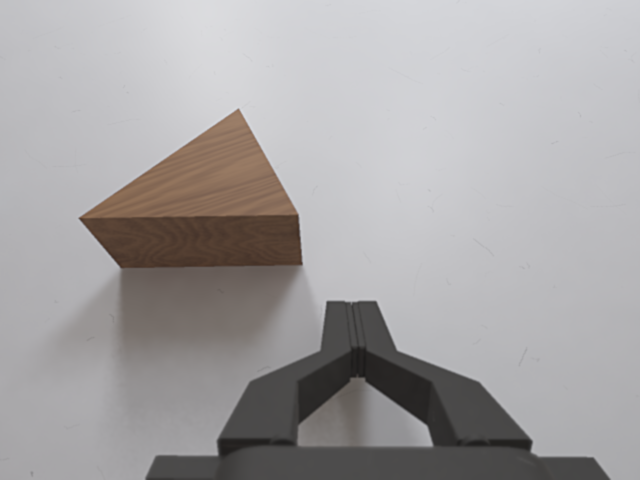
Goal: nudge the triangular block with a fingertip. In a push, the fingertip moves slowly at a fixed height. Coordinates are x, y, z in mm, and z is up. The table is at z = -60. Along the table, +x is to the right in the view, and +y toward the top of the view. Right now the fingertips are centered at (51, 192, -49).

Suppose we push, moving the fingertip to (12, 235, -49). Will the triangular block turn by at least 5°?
Yes

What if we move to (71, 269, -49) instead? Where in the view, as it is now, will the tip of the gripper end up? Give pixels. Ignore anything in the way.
(388, 157)

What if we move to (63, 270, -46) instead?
(370, 150)

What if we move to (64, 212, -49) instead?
(384, 264)

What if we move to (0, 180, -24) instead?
(174, 320)
